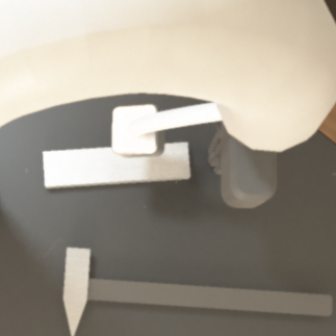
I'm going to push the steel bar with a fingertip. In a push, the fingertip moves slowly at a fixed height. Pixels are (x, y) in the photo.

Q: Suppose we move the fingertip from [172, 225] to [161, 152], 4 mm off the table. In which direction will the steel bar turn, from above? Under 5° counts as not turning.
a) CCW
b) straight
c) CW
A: a
